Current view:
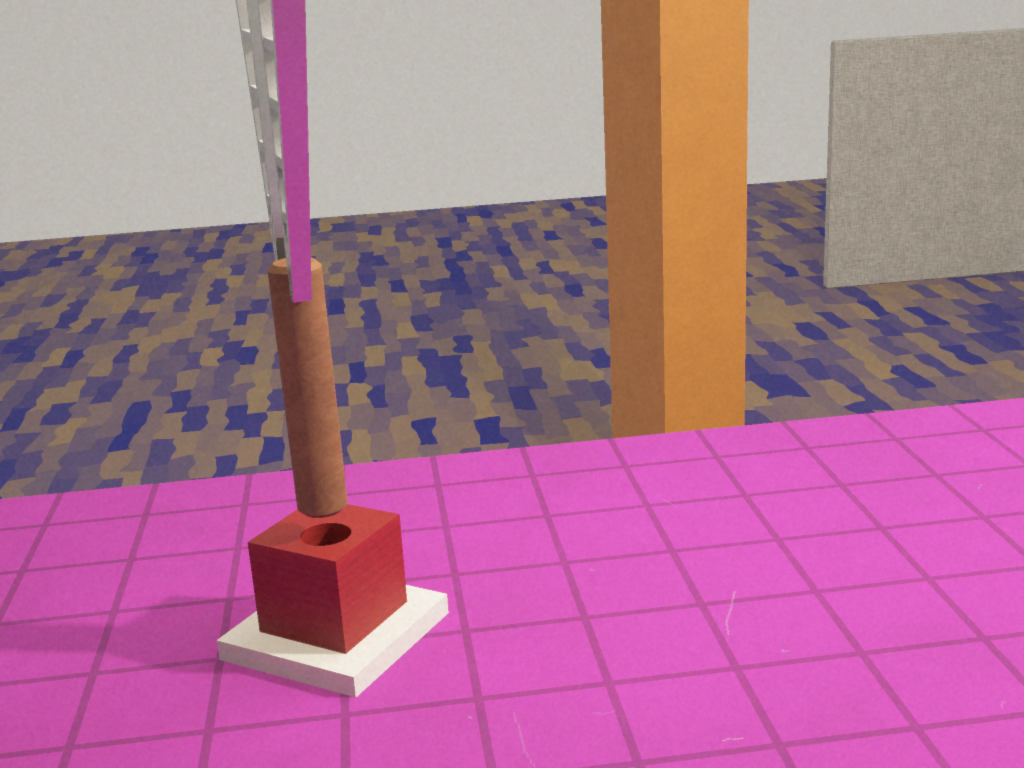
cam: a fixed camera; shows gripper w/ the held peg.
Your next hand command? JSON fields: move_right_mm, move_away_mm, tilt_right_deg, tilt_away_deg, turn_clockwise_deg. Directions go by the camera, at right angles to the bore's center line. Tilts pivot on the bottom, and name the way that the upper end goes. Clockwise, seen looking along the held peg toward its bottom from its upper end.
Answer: {"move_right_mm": 0.0, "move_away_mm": 0.1, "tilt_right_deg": 0, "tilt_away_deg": -1, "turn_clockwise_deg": 0}
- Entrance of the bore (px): [325, 534]
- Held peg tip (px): [323, 509]
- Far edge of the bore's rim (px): [324, 523]
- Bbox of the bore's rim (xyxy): [299, 522, 351, 546]
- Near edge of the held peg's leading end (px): [323, 517]
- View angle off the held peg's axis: 66°
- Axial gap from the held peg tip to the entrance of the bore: 0.010 m
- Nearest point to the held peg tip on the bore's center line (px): [323, 509]
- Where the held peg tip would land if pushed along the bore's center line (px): [325, 534]
